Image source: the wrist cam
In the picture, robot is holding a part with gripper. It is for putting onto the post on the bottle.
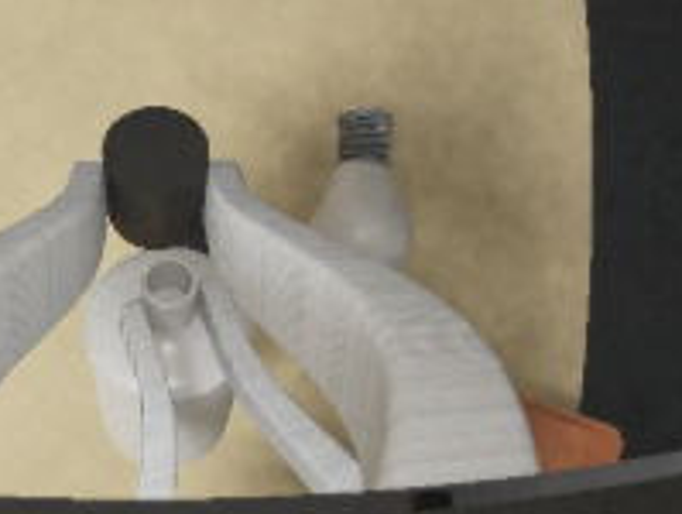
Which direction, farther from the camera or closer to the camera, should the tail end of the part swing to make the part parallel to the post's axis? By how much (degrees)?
farther, 2 deg
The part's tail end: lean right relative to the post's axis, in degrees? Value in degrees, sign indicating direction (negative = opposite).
0
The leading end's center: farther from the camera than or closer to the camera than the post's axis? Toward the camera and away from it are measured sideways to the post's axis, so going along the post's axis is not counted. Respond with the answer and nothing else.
closer
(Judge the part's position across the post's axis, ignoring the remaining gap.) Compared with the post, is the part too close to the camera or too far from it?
Too close
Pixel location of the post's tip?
(169, 281)
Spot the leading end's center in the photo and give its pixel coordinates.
(156, 209)
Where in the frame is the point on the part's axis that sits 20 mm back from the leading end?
(155, 148)
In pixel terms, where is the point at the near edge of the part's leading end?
(155, 251)
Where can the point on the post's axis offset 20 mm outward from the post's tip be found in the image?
(170, 236)
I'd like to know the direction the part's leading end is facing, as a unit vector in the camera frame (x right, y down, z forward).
[0.01, 0.51, 0.86]
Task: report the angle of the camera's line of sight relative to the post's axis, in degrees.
28 deg
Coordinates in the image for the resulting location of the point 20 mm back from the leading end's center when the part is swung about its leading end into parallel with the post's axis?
(155, 144)
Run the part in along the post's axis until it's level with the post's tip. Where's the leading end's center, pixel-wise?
(156, 286)
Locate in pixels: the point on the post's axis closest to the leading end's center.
(171, 203)
